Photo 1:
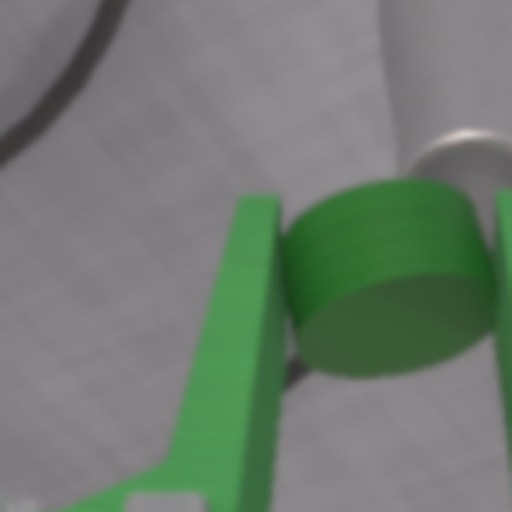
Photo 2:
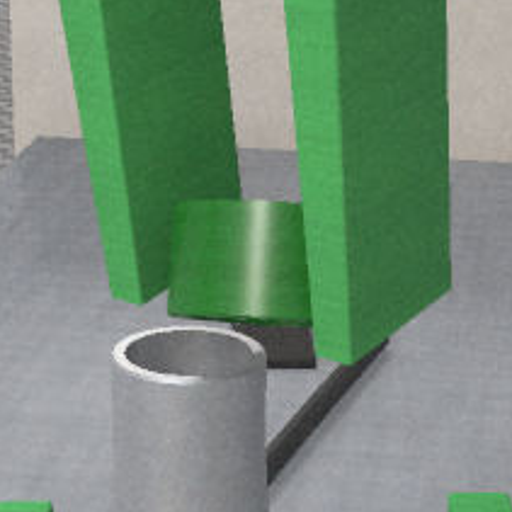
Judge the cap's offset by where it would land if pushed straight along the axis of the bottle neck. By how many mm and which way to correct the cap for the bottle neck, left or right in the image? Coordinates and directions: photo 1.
12.3 mm right
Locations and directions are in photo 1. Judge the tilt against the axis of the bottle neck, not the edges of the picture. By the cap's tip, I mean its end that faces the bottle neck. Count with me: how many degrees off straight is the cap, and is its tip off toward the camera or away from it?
19.5 degrees, toward the camera.
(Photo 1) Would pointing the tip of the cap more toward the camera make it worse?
Yes
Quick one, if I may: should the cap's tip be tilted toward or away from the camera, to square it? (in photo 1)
Away
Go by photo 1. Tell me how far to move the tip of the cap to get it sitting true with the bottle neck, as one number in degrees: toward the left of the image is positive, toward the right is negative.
-9.9°
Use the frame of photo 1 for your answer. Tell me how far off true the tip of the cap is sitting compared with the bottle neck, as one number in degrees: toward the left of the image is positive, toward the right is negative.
9.9°
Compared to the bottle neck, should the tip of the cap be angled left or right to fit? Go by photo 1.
Right.
